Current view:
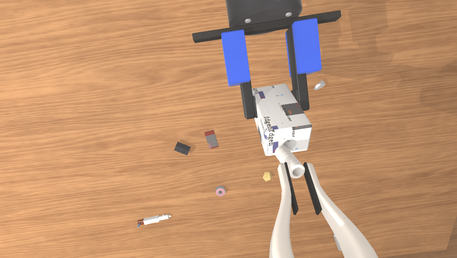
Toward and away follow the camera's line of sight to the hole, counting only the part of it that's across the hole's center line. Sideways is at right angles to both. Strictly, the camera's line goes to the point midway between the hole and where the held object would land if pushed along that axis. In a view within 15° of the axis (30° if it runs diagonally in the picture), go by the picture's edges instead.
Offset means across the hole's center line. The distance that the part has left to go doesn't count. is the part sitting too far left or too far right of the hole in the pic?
too far left
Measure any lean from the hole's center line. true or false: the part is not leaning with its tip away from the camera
false
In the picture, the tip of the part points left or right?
left
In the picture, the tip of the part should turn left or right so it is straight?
right
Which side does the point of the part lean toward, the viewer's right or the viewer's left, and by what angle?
The viewer's left, 11°
